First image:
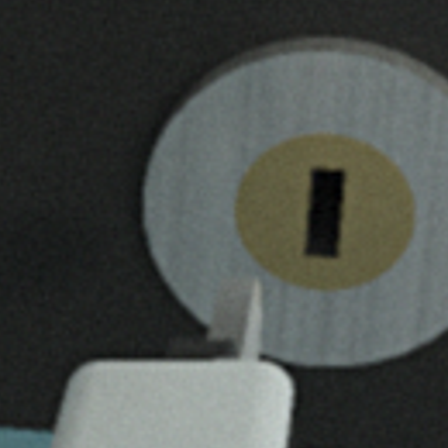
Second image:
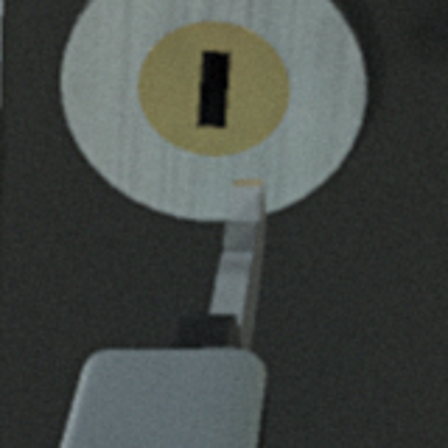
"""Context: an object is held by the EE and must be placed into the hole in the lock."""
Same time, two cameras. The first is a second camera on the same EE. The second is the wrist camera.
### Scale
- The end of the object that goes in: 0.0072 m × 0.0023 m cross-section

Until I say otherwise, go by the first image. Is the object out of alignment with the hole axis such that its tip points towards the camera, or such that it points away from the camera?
Away
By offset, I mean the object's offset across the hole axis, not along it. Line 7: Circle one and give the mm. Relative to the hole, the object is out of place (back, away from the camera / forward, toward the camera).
Forward, toward the camera, 1 mm
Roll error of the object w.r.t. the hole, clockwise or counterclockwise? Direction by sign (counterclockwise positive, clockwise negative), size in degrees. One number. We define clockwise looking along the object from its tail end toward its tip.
6
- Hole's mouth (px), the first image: x=325, y=212
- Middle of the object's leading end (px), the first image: x=243, y=307
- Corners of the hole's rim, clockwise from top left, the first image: x=311, y=166, x=346, y=169, x=338, y=259, x=303, y=255
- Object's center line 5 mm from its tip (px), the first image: x=236, y=345
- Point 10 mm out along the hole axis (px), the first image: x=312, y=300
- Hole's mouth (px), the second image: x=214, y=89
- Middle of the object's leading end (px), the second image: x=251, y=189
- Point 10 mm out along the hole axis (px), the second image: x=201, y=152
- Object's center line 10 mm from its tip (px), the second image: x=236, y=284
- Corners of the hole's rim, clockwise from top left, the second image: x=201, y=49, x=231, y=51, x=226, y=128, x=196, y=126
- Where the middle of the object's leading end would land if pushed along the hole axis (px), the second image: x=263, y=105
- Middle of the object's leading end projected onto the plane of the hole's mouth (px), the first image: x=266, y=193
